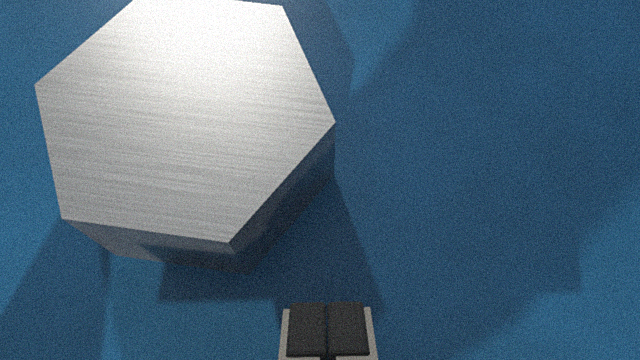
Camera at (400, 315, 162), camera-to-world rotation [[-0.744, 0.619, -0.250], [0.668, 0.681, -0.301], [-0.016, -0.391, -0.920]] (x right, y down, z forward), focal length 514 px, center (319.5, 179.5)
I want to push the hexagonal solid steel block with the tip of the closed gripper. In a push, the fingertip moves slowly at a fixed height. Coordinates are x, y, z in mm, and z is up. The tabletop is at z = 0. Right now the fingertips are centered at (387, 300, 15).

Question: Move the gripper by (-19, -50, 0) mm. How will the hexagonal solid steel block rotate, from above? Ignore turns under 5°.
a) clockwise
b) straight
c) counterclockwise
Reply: c

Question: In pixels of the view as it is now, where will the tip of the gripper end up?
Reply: (263, 157)
